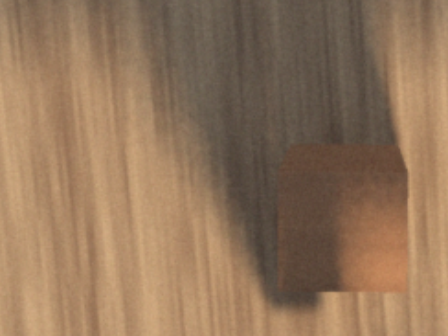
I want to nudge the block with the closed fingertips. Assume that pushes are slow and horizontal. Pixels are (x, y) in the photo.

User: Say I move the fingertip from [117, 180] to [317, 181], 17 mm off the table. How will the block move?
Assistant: It slides, and turns clockwise by about 20° (seen from above).
